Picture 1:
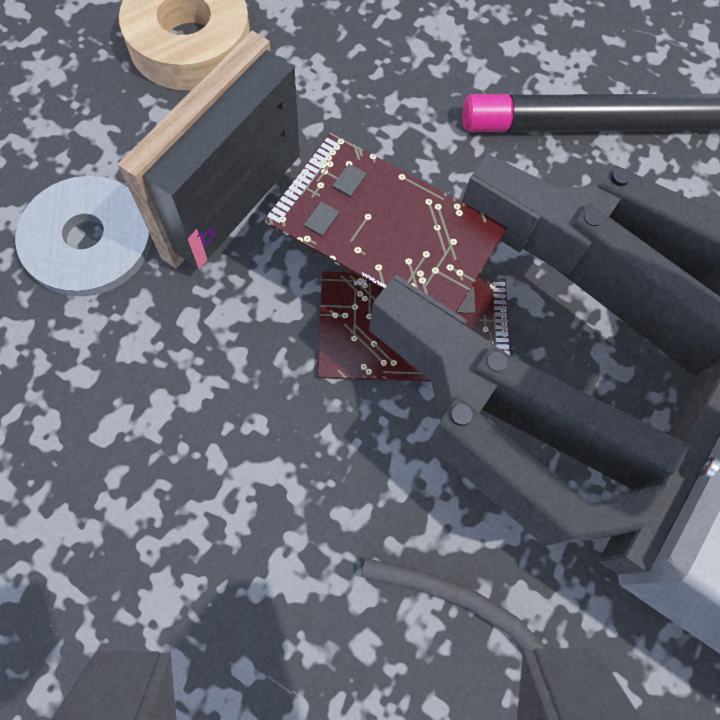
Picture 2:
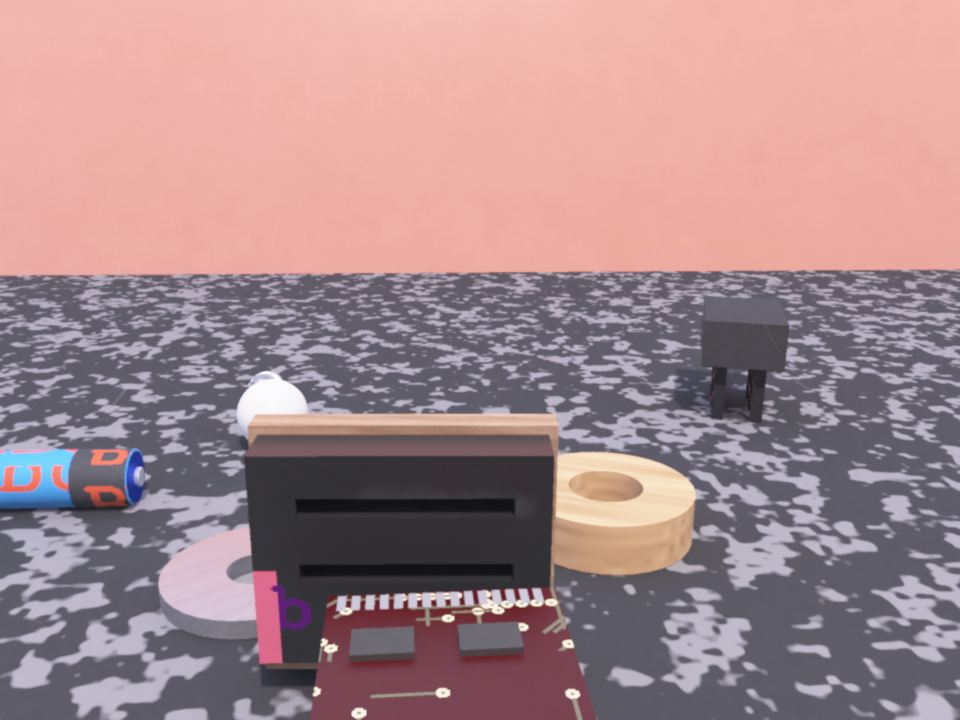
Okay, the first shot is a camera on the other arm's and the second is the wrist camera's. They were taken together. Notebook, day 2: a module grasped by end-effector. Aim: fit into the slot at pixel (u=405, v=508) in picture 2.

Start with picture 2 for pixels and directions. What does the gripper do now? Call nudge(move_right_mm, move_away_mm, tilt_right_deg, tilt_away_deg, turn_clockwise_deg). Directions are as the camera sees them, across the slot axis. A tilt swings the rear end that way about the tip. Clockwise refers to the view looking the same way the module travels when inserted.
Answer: nudge(-6.8, -7.0, -4, 0, 0)
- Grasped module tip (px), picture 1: (297, 176)
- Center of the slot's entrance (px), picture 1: (241, 149)
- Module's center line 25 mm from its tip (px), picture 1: (378, 220)
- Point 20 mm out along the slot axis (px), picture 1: (304, 188)
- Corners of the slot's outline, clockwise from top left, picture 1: (282, 101), (282, 109), (199, 198), (197, 191)
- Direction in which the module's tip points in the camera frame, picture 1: [-0.86, -0.50, 0.13]
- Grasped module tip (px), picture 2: (442, 595)
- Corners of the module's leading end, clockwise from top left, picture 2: (328, 595), (554, 586), (554, 595), (329, 605)
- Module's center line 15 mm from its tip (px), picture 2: (448, 659)
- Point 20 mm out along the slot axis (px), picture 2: (395, 574)
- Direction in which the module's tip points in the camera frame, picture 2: [-0.09, -0.28, 0.95]
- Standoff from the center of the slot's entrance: 13 mm
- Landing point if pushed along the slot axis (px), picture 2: (444, 551)
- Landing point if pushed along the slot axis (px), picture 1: (259, 151)
